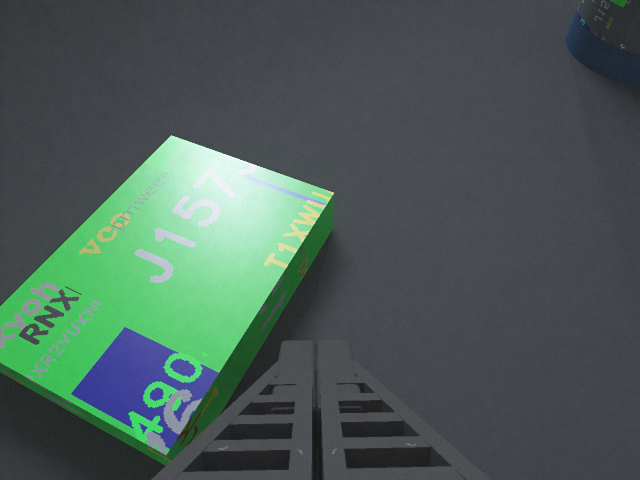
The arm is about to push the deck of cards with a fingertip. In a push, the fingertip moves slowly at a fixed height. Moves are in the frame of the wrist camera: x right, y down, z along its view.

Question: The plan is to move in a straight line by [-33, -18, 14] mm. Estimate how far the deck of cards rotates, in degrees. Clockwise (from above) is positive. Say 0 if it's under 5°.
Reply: 0

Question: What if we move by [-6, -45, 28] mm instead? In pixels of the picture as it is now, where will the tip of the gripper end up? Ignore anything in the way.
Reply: [297, 213]

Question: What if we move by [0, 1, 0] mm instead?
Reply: [316, 373]

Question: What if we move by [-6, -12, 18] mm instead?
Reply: [296, 316]
